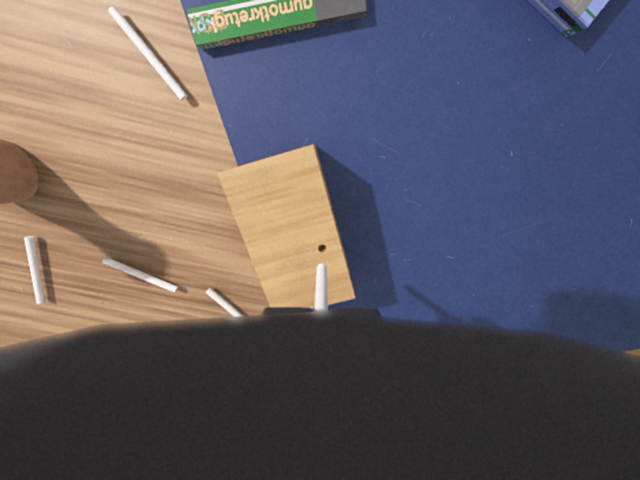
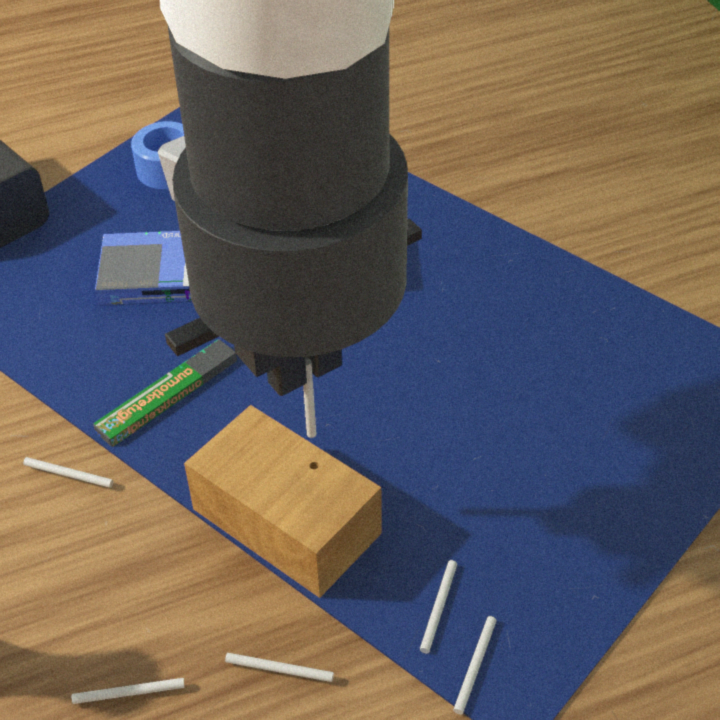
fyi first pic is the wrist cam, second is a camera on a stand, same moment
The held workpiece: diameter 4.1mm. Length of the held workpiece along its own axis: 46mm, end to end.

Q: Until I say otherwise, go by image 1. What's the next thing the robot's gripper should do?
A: It's lined up and straight, so guide it straight in.
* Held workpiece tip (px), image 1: (322, 268)
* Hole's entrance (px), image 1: (322, 248)
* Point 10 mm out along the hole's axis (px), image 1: (322, 256)
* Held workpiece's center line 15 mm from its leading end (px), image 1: (321, 286)
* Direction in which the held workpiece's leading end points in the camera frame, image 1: [0.00, -0.33, 0.94]
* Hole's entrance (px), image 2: (314, 465)
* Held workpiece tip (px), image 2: (311, 434)
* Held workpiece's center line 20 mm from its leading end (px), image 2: (309, 404)
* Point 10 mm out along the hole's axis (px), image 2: (313, 451)
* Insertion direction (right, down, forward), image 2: [0.02, 0.68, 0.73]
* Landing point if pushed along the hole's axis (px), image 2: (314, 465)
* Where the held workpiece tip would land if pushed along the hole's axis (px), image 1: (322, 248)
